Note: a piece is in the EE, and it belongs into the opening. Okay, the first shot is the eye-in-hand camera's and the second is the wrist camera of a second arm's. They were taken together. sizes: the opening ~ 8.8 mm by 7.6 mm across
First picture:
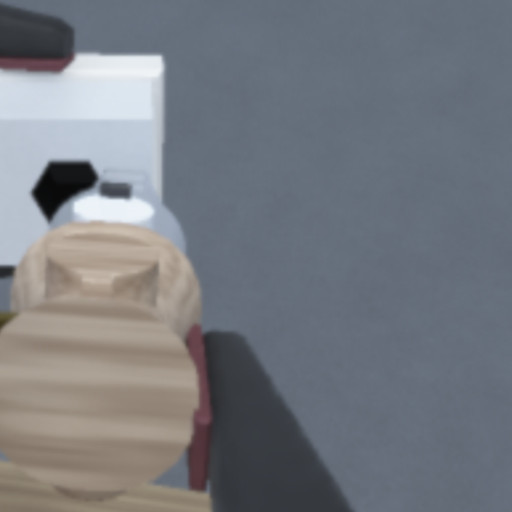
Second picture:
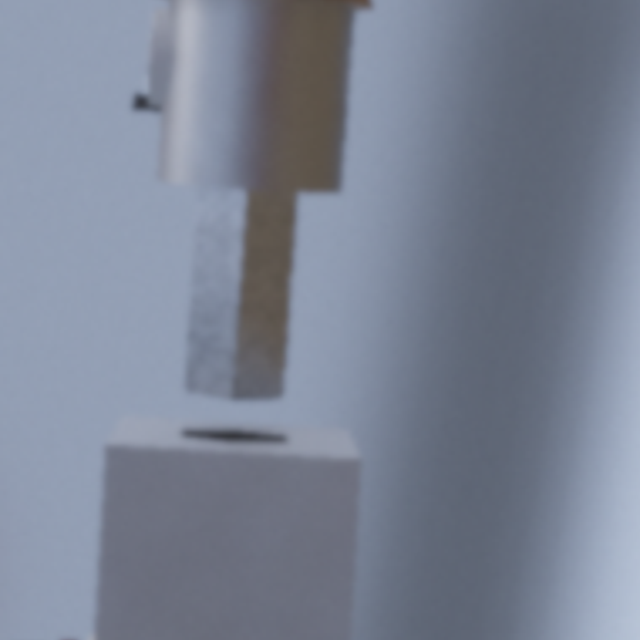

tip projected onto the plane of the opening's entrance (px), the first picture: (124, 193)
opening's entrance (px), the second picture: (234, 436)
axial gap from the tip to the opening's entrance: 3 mm
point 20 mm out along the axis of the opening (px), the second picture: (250, 154)
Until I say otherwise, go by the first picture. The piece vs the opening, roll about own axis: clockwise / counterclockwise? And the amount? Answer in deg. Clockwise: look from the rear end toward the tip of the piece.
3° clockwise
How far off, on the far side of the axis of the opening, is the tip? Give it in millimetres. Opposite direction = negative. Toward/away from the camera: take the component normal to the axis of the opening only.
-1
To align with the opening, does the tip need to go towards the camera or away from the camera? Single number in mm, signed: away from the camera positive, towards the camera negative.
+1
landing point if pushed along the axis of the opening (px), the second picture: (233, 426)
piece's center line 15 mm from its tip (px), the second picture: (249, 190)
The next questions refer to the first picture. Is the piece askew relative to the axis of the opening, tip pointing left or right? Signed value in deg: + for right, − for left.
+3
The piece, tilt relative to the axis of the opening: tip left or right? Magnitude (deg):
3° right
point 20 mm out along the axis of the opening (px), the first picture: (61, 258)
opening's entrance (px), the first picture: (69, 193)
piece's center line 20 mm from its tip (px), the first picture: (111, 269)
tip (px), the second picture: (235, 392)
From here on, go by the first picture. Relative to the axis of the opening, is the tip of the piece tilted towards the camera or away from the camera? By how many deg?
1° towards
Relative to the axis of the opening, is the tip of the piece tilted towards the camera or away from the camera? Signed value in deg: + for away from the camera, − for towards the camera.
-1
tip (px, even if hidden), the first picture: (124, 200)
